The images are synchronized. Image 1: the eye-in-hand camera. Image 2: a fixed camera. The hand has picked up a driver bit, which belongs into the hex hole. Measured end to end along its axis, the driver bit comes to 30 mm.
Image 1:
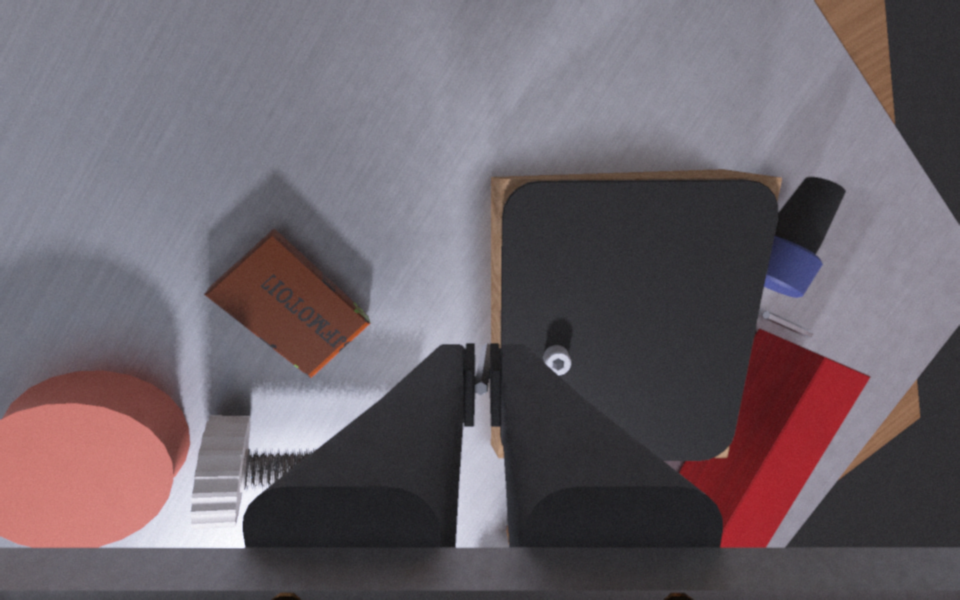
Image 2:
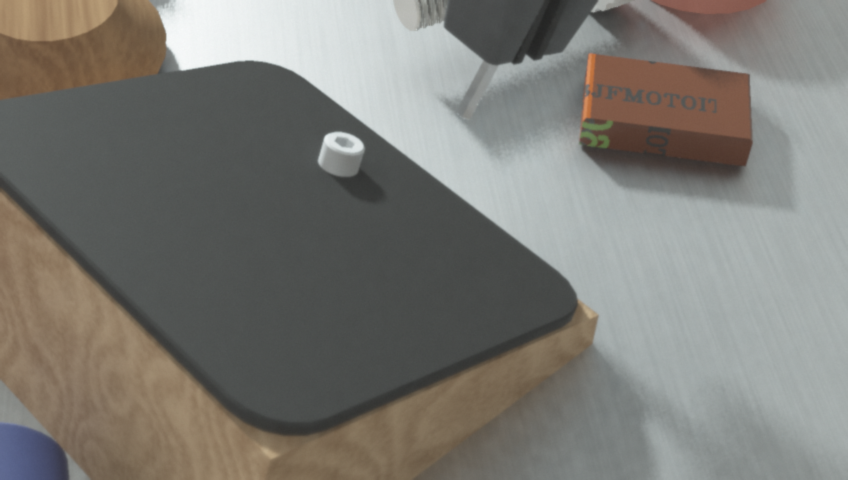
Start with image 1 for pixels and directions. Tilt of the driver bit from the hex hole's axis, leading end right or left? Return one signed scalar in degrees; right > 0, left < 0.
2
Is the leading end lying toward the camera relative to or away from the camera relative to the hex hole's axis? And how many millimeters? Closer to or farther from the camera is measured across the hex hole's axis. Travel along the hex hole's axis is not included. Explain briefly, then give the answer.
Image 1: leading end at (487, 348), hex hole at (558, 364)
Image 2: leading end at (463, 114), hex hole at (345, 142)
Let g be the gap along the axis, d the offset away from image 1's camera, and s the offset to the right in image 1
s ≈ -19.7 mm
In image 1 it looks -10.1 mm out along the axis: 0.47 g + 0.87 d + 0.12 s = -10.1
In image 2 it looks 11.7 mm out along the axis: 0.88 g + 0.23 d - 0.42 s = 11.7
Solving: g = 7.2 mm, d = -12.8 mm
Answer: Toward, 12.8 mm
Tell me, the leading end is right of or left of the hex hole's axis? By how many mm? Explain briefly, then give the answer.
Leading end at (487, 348), hex hole at (558, 364)
Gap along the axis ≈ 7.2 mm
Pushed straight in, it lands at (486, 338)
Its miss has a component of 65.6 px left
Scale that way ≈ 3.33 px/mm
Offset = 65.6 / 3.33 = 19.7 mm
Answer: Left, 19.7 mm
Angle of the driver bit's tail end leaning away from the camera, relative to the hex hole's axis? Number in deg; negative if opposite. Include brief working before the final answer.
Leading end at (487, 348)
30 mm back along its center line: (480, 388)
If it were straight, that would be at (488, 404)
The difference has a component of 16.7 px toward the camera
At about 3.94 px/mm, that's 16.7 / 3.94 = 4.2 mm
Its tail end leans asin(4.2 / 30) = 8° that way, so its leading end points away from the camera
Answer: -8
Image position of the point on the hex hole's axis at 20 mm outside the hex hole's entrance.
(569, 398)
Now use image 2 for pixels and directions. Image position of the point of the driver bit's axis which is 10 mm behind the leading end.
(485, 73)
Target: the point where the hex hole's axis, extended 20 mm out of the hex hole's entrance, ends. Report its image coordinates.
(372, 49)
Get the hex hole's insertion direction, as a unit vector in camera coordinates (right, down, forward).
[-0.28, 0.81, 0.52]
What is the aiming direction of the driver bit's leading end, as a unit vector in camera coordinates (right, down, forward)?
[-0.40, 0.74, 0.54]
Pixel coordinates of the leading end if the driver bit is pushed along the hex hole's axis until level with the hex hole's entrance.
(452, 146)
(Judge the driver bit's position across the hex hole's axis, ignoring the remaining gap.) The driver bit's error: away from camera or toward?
Away from the camera.
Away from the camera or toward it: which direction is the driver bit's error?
Away from the camera.
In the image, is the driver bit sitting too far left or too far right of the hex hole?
Right
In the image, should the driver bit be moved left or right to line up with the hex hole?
Left
